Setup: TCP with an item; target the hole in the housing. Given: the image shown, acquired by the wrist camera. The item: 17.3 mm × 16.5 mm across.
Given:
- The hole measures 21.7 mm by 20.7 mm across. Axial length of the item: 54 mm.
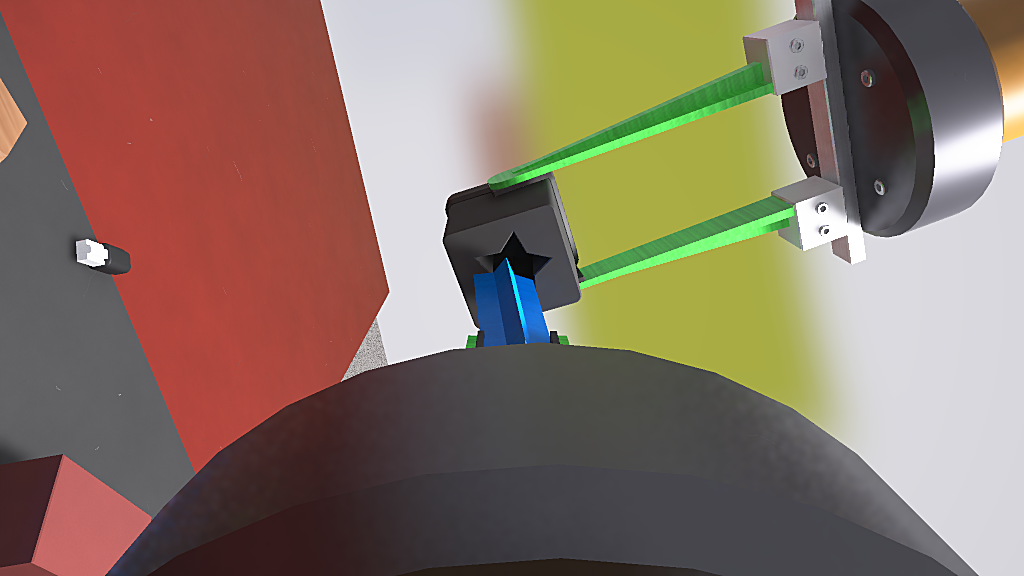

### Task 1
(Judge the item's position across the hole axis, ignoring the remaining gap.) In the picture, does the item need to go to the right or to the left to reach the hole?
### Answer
It needs to go to the right.

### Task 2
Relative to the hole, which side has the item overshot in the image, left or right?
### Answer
Left

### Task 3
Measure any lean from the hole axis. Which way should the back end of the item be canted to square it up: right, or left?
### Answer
It should be canted left.

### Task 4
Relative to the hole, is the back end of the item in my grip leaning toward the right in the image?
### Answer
Yes

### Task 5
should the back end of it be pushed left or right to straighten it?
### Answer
left

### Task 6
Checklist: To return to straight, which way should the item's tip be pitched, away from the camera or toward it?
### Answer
The tip should be pitched 1.6° toward the camera.

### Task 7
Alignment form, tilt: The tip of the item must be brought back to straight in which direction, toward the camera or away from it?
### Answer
The tip must be brought back 1.6° toward the camera.

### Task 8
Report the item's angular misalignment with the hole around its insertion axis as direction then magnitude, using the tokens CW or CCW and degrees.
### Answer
CW 7.7

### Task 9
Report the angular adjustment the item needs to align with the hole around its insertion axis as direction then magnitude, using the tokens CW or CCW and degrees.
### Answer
CCW 7.7

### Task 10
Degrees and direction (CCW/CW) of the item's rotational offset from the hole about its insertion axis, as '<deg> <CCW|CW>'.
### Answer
7.7 CW

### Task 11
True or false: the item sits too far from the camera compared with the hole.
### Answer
True

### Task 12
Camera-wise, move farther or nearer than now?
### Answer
Nearer

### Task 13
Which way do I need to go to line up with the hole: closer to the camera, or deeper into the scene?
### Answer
Closer to the camera.
